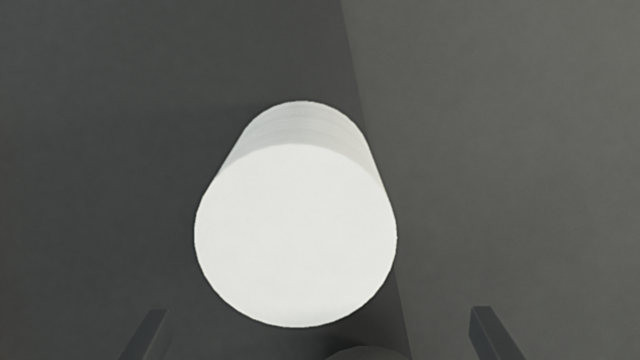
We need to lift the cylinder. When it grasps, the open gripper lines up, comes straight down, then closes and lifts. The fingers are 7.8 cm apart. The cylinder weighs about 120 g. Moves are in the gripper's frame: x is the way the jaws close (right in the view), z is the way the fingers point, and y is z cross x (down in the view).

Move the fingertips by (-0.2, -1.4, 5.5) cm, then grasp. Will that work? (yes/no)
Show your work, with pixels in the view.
Open fingertips: (202, 198) and (421, 196)
Their height above the table: 1.3 cm
Way in: clear.
The fingers overlap it by 4.8 cm from their tips.
Width at the pads: 5.1 cm
Once gripped, the pads press on it about 5° from head-on.
Weight: about 120 g
Center of mass: (299, 199), 0.6 cm horizontally from the middle of where it's gripped
The pads can hold that.
Answer: yes

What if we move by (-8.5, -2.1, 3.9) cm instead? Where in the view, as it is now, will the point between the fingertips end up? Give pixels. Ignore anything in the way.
(54, 198)

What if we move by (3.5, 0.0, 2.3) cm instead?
(435, 276)

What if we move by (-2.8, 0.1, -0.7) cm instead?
(206, 343)

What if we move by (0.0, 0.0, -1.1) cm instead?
(320, 350)

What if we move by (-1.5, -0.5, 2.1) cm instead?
(270, 266)

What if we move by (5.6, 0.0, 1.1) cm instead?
(517, 298)
